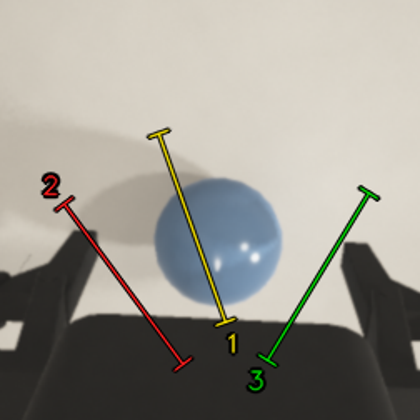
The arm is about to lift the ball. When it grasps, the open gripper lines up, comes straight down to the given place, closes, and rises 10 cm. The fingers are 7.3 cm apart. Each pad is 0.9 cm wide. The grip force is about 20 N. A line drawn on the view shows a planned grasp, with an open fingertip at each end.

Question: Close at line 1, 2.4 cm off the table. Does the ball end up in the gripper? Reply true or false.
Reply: true
